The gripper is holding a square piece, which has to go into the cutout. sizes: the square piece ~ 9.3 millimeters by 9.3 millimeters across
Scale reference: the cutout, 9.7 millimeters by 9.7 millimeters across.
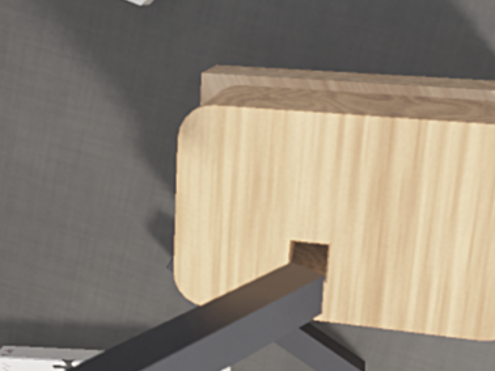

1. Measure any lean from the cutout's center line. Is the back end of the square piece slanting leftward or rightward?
It slants leftward.
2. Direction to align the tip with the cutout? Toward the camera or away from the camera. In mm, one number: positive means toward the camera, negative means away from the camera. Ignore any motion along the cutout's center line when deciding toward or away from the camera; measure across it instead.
-2.6
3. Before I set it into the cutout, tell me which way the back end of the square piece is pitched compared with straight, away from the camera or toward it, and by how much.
Away from the camera by 10.0°
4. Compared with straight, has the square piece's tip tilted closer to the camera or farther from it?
Closer to the camera.
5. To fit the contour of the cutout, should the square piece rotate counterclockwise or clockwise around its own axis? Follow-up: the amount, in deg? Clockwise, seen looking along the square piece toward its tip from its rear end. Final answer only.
0.0°
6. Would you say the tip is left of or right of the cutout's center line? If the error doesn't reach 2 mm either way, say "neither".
neither
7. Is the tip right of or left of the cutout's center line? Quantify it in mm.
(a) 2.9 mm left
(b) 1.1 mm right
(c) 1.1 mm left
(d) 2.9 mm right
b
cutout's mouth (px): (307, 260)
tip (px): (307, 287)
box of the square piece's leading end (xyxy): [289, 261, 325, 313]
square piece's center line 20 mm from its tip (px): (245, 319)
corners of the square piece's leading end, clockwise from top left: (291, 261), (325, 274), (323, 313), (289, 298)
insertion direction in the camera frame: [0.23, -0.27, 0.94]
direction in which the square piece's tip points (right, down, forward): [0.73, -0.26, 0.63]
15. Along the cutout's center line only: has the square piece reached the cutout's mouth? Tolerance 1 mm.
no
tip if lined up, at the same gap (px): (299, 296)
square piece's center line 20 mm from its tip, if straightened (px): (299, 325)
